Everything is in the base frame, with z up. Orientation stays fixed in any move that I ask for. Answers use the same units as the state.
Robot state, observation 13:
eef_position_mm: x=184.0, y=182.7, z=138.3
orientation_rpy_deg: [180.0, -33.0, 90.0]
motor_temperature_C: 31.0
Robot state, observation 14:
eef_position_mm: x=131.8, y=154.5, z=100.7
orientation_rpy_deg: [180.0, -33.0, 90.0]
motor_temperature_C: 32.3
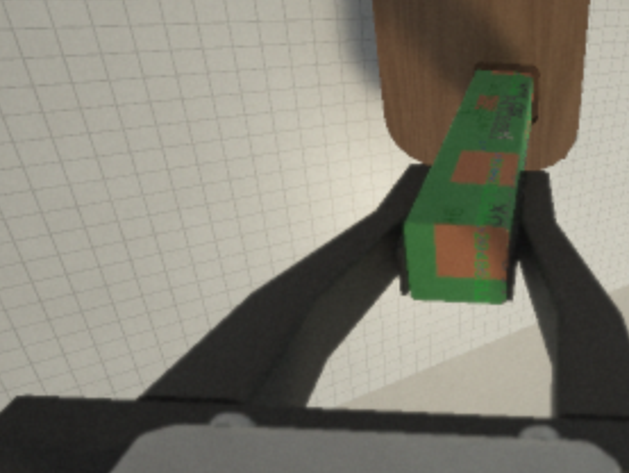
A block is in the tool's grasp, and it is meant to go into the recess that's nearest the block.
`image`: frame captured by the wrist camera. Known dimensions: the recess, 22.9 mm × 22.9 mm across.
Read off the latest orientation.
[180.0, -33.0, 90.0]
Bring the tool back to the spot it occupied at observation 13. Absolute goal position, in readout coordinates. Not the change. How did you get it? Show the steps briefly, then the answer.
Now at x=131.8, y=154.5, z=100.7
Move by x=52.2, y=28.2, z=37.6
x: 131.8 + 52.2 = 184.0
y: 154.5 + 28.2 = 182.7
z: 100.7 + 37.6 = 138.3
Final answer: x=184.0, y=182.7, z=138.3
